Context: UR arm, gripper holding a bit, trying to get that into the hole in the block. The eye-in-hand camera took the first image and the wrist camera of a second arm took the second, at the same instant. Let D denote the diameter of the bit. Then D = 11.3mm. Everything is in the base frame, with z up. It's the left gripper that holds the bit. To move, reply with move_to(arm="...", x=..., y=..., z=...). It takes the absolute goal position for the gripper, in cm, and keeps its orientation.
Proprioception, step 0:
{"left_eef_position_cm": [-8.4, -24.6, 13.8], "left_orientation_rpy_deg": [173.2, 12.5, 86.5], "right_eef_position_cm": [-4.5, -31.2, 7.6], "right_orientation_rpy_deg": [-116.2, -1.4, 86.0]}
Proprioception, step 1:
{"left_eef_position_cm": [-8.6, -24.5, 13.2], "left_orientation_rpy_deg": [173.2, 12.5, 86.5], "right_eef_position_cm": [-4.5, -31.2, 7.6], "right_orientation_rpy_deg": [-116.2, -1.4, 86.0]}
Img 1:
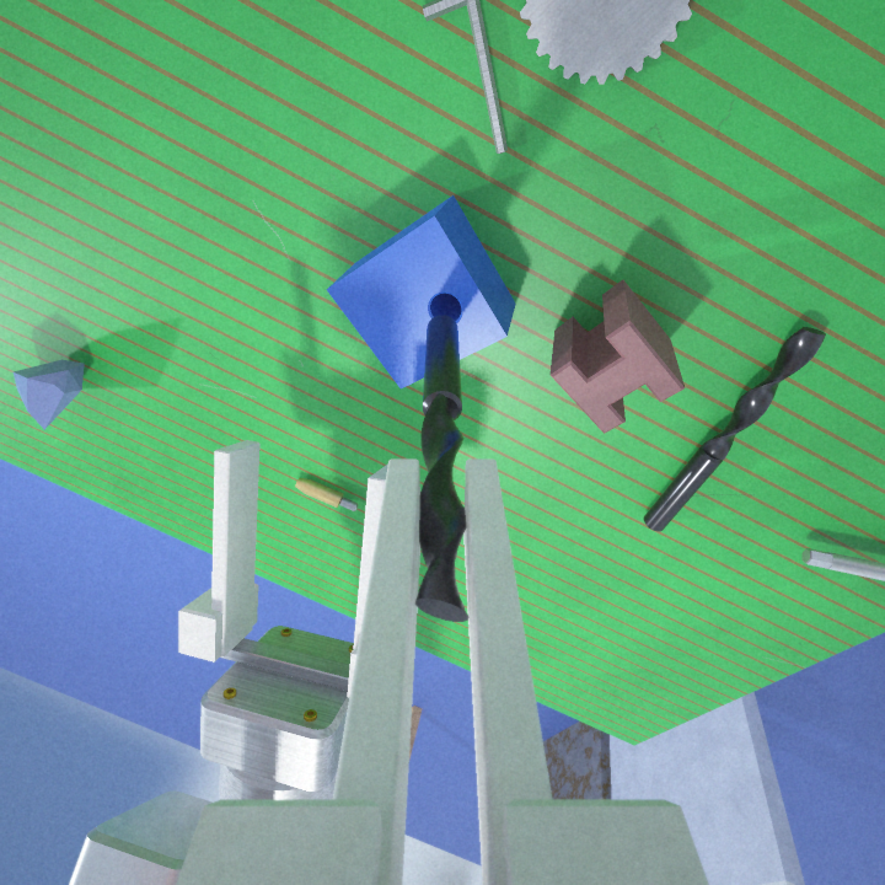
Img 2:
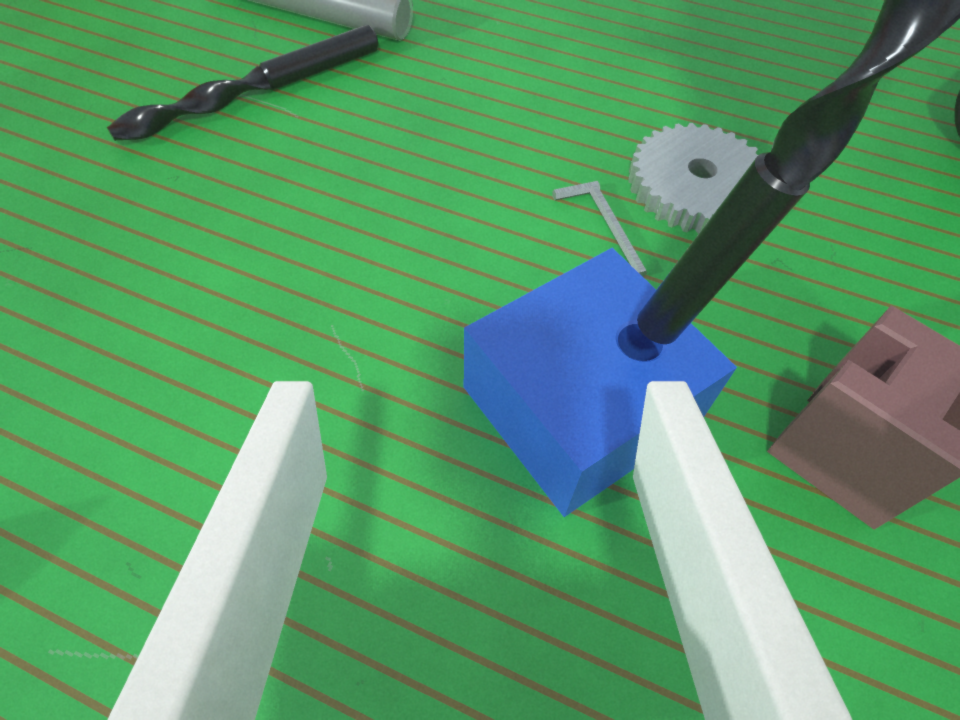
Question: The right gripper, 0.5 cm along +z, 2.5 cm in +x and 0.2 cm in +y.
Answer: move_to(arm="right", x=-2.0, y=-31.0, z=8.1)

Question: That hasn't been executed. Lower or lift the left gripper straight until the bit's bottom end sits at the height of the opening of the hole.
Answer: move_to(arm="left", x=-8.6, y=-24.5, z=12.2)
